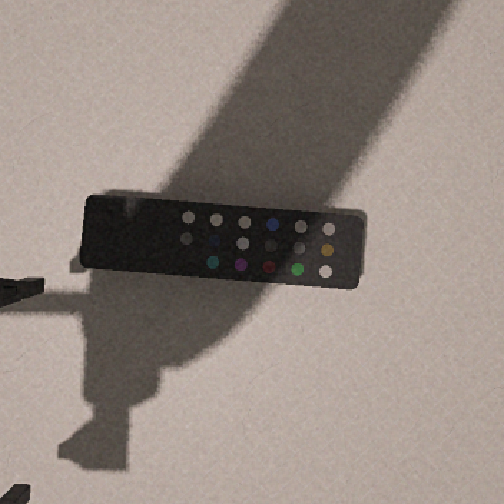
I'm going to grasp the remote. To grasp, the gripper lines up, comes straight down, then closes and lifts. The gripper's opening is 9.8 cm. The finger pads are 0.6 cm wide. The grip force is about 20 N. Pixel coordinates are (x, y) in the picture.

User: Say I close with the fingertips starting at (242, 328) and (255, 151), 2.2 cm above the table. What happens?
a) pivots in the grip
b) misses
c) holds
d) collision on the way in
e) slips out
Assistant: b
